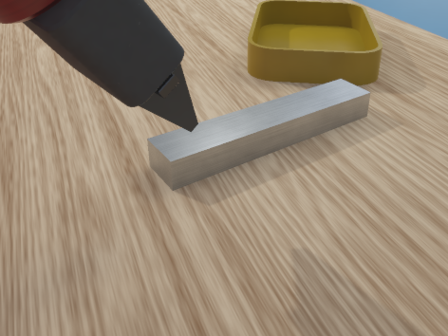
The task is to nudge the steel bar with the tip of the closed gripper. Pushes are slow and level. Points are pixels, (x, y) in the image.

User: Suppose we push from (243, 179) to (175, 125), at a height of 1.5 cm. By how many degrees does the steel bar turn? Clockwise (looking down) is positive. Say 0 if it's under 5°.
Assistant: 33

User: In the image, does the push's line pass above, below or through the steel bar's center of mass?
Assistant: Below it

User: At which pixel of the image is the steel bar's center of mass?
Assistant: (269, 126)

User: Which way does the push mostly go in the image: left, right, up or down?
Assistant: left
